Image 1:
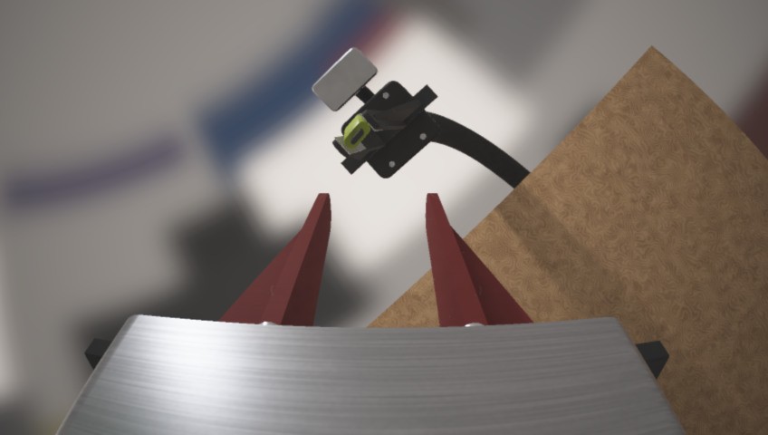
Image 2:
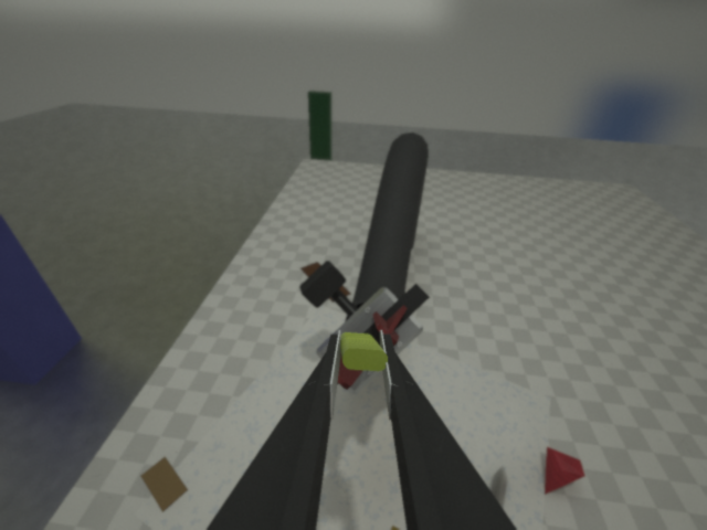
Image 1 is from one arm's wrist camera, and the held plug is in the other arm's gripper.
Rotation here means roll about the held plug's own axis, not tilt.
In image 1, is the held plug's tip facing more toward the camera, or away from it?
Toward
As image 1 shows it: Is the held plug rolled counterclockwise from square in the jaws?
Yes
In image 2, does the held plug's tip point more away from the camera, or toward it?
Away
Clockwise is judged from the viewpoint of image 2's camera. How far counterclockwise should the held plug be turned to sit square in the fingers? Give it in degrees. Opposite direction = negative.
5
